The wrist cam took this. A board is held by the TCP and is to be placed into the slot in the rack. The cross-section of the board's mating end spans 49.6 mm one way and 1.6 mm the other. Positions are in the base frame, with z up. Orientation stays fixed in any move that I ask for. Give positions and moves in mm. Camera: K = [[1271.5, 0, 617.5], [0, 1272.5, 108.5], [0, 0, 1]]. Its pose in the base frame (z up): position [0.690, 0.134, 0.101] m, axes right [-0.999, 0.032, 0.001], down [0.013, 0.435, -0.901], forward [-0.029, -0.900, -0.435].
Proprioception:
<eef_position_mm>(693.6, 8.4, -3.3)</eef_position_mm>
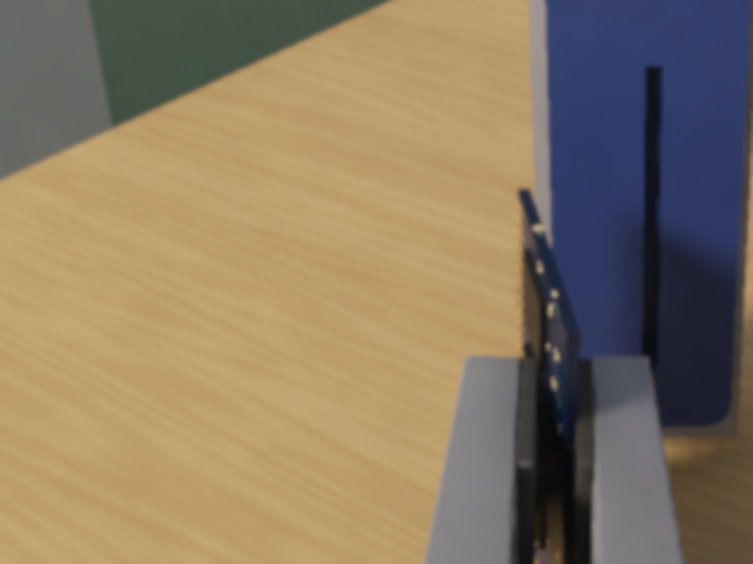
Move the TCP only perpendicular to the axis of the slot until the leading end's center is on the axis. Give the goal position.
(675.4, 8.4, 9.7)

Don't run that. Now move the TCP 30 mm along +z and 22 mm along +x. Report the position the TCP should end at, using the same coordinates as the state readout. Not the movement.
(715.6, 8.4, 26.7)
